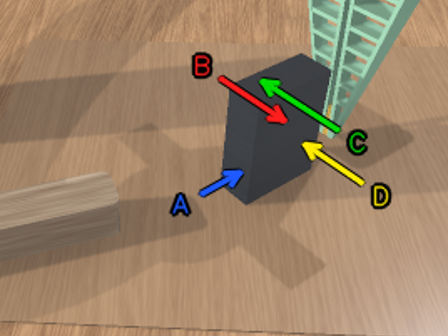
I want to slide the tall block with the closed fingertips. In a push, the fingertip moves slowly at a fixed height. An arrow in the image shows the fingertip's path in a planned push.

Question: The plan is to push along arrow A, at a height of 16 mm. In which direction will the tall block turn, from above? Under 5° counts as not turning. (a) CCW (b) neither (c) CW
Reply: b
